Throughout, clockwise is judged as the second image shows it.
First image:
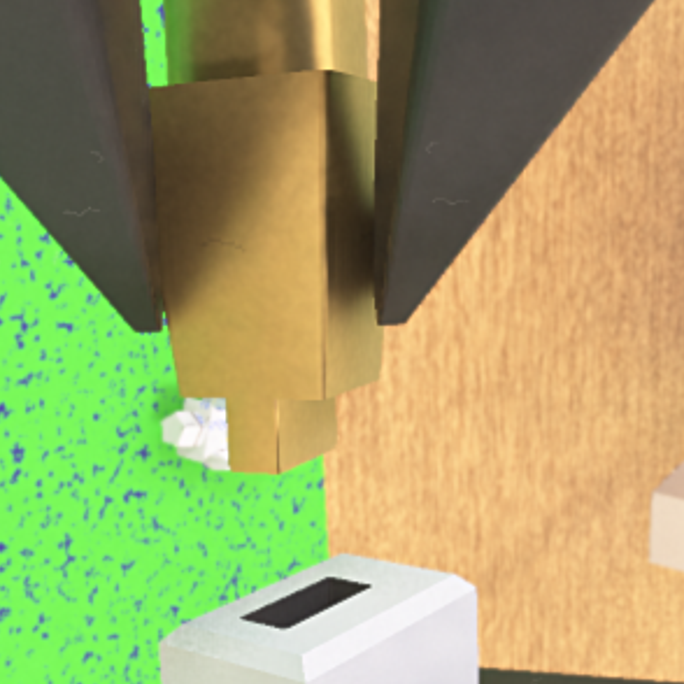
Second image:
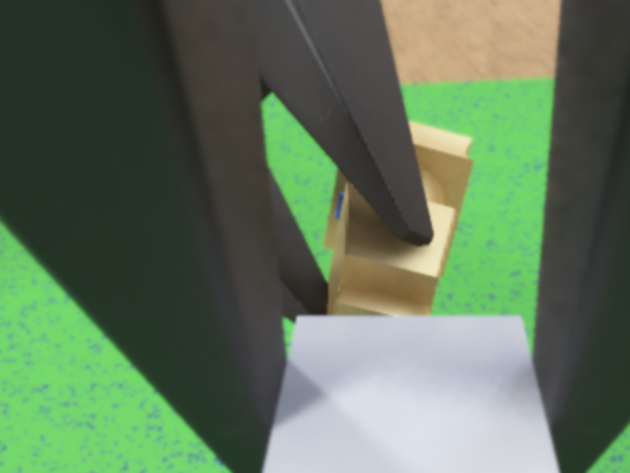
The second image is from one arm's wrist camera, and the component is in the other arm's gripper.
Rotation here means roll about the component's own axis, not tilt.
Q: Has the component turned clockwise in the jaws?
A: No

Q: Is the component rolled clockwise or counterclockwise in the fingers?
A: Counterclockwise
